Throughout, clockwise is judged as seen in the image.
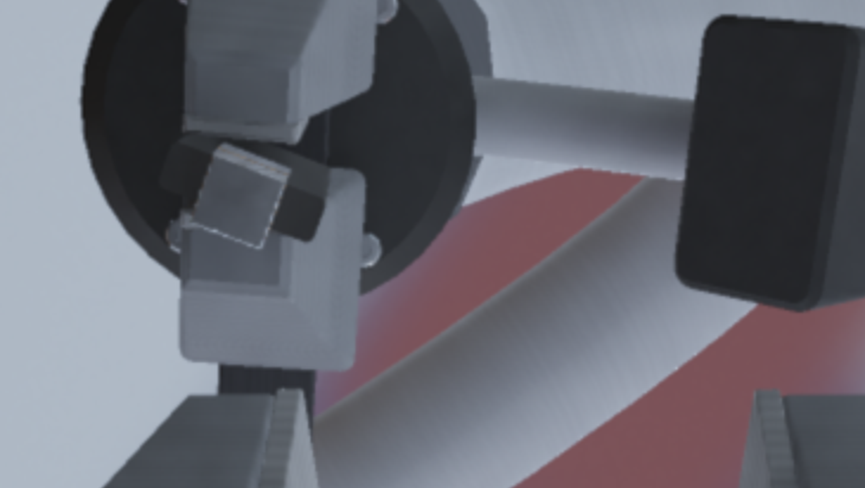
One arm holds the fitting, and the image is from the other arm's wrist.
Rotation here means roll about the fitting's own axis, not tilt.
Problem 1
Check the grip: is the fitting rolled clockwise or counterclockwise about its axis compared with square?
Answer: Clockwise
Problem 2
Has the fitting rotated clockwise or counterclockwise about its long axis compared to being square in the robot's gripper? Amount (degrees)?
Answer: Clockwise, 17 degrees
